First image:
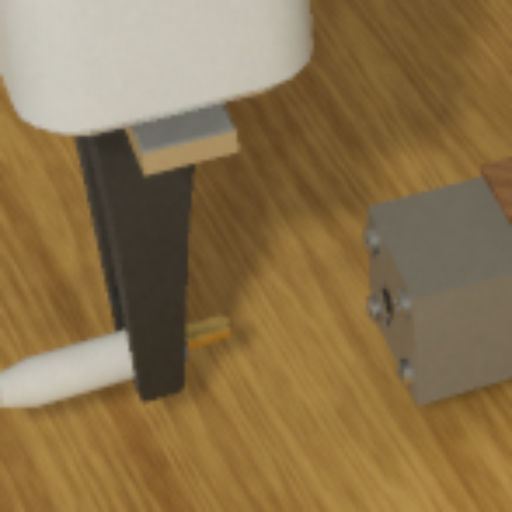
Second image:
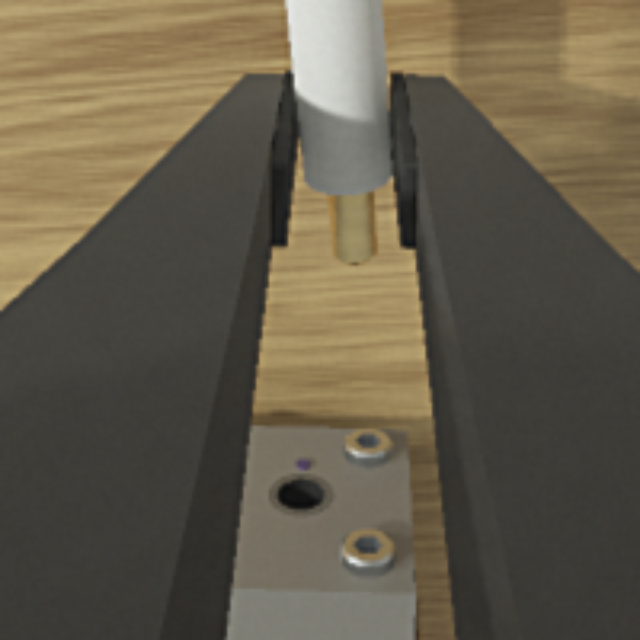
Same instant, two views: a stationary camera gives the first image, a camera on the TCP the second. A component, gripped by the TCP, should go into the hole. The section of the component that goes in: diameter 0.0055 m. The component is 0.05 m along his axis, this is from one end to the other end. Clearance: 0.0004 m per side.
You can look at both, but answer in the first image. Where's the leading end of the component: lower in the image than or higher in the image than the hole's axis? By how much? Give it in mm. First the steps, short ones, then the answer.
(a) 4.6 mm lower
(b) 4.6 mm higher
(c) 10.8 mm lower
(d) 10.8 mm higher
Tip at (228, 324), hole at (388, 301)
Gap along the axis ≈ 33.9 mm
Pushed straight in, it lands at (378, 283)
Its miss has a component of 20.5 px toward the top of the picture
Scale that way ≈ 4.44 px/mm
Offset = 20.5 / 4.44 = 4.6 mm
Answer: b
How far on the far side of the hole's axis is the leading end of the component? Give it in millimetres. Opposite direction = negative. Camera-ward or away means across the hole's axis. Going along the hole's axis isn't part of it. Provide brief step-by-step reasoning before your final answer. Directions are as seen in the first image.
The first image: tip at (228, 324), hole at (388, 301)
The second image: tip at (355, 256), hole at (301, 494)
Let g be the gap along the axis, d the offset away from the first image's camera, and s the offset downward in the first image
s ≈ -4.6 mm
In the first image it looks 34.2 mm out along the axis: 0.98 g + 0.21 d = 34.2
In the second image it looks 6.7 mm across the axis (right is positive): 0.77 d - 0.64 s = 6.7
Solving: g = 33.9 mm, d = 4.9 mm
Answer: 4.9
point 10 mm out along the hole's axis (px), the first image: (344, 314)
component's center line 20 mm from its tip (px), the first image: (138, 351)
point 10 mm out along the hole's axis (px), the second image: (300, 427)
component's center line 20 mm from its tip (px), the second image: (342, 104)
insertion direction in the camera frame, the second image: [0.00, 0.96, 0.27]
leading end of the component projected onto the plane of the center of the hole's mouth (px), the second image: (353, 496)
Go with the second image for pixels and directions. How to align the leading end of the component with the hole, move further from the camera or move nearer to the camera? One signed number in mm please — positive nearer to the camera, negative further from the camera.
-0.3
